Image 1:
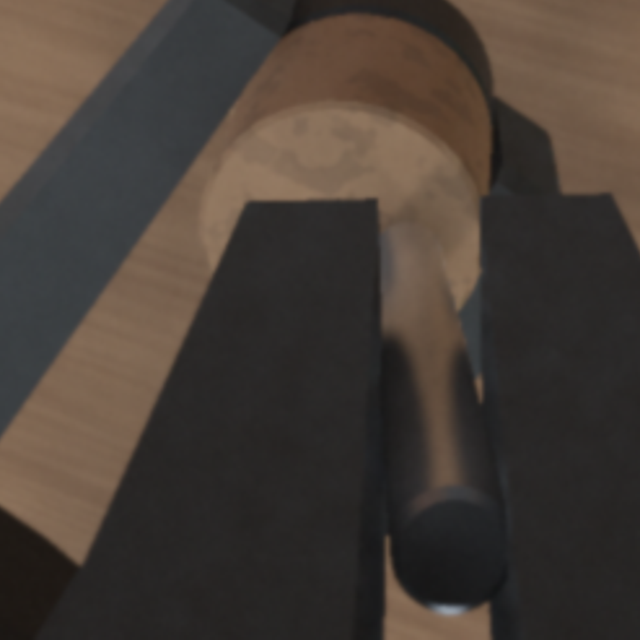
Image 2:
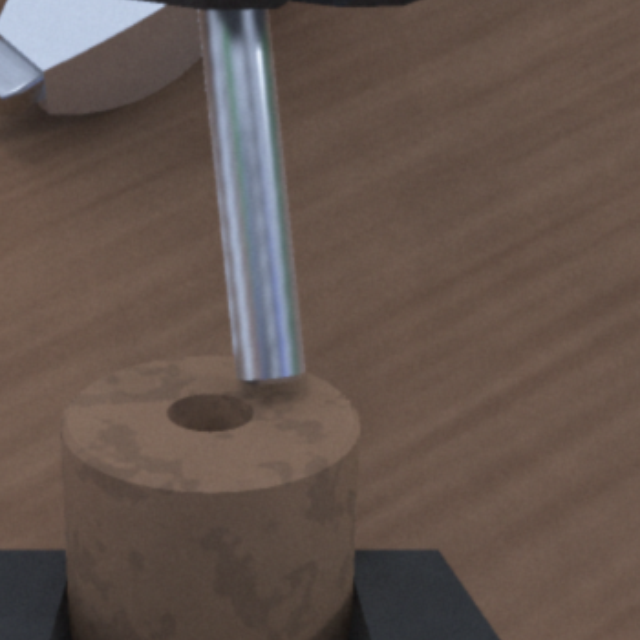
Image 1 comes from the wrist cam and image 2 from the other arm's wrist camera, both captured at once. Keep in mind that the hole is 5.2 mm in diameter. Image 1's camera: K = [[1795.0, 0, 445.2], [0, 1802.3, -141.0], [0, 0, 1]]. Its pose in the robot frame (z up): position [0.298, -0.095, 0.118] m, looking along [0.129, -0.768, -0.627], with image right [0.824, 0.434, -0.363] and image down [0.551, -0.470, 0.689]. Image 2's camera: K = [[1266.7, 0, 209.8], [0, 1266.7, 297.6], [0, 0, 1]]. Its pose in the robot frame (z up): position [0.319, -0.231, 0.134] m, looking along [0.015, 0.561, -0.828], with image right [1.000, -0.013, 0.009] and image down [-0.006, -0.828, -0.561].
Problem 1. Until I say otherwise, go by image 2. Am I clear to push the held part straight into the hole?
No. Swing the held part's rear end 6.5° right and 18.2° toward the camera, pivoting on its leading end. Move the held part 0.37 cm left and 0.21 cm toward the camera. Then slide it straight in.
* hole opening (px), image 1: (341, 236)
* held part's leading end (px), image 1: (407, 255)
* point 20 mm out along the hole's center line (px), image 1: (301, 429)
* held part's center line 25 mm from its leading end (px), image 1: (423, 359)
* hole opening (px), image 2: (210, 412)
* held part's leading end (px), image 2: (271, 380)
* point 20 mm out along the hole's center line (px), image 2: (210, 79)
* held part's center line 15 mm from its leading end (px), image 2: (246, 135)
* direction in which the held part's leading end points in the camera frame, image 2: [0.10, 0.99, 0.04]
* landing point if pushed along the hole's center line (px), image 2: (271, 398)
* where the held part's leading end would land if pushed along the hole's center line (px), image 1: (408, 245)
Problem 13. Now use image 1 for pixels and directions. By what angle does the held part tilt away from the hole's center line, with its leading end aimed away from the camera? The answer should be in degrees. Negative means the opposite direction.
19.1
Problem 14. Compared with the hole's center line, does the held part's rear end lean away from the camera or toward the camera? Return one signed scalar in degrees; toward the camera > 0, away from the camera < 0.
19.1
